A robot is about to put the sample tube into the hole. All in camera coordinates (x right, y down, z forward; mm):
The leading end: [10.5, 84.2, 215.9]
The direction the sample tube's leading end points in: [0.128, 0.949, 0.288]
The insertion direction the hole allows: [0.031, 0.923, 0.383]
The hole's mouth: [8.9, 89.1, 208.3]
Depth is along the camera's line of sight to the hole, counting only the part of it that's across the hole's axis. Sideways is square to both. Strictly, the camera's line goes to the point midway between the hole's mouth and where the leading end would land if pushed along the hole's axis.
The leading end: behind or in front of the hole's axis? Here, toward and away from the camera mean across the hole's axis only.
Behind
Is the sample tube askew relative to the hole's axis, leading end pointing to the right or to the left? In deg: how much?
Right, 6°
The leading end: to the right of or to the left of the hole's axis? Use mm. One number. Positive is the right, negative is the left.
1
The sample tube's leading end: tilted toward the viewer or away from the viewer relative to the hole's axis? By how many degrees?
Toward, 5°
